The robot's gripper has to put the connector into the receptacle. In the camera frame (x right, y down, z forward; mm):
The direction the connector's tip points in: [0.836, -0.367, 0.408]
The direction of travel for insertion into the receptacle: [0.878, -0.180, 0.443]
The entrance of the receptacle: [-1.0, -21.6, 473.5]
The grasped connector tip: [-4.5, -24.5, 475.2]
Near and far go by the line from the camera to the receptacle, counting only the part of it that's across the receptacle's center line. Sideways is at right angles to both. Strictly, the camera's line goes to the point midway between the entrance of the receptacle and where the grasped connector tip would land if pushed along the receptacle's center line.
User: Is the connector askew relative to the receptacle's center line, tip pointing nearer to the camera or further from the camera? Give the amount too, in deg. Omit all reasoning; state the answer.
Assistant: 1° nearer

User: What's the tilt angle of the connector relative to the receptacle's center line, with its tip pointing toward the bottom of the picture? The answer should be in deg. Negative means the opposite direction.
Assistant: -11

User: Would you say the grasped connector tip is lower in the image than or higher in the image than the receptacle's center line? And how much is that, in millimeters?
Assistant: 3 mm higher

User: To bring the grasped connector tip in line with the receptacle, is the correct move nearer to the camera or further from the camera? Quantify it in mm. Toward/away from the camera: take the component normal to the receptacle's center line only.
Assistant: 3 mm nearer
